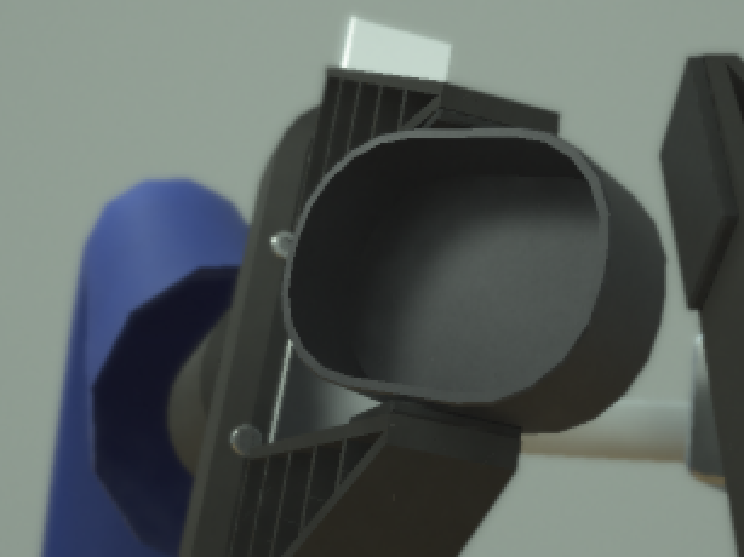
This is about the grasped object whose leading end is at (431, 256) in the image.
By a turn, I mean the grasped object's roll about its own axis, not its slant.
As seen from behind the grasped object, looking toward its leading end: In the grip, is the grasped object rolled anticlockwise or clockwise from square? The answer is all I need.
Anticlockwise
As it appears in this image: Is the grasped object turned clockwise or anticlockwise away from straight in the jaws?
Clockwise
